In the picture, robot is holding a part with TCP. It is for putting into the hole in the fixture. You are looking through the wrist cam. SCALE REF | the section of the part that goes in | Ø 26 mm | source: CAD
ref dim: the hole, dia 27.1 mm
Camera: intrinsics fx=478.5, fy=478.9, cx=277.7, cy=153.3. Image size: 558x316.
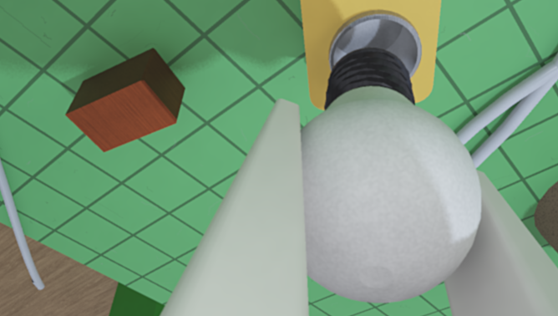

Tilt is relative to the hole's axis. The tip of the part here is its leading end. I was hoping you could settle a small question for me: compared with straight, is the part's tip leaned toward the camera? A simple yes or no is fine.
No
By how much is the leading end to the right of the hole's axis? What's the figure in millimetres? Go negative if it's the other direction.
-4.0
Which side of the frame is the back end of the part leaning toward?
Left
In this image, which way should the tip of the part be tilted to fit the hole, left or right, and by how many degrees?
Left, 5 degrees
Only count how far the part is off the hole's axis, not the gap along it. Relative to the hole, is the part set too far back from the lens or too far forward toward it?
Too far back from the lens, 2.1 mm.
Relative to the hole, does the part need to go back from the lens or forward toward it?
Forward toward the lens, 2.1 mm.
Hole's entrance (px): (375, 58)
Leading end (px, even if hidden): (368, 83)
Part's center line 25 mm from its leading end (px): (370, 127)
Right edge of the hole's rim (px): (417, 46)
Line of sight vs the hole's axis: 30°
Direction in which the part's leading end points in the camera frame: [0.13, -0.59, 0.80]
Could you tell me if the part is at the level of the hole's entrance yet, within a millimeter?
No
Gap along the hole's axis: 10.3 mm
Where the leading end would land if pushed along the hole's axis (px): (364, 67)
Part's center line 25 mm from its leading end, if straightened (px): (378, 131)
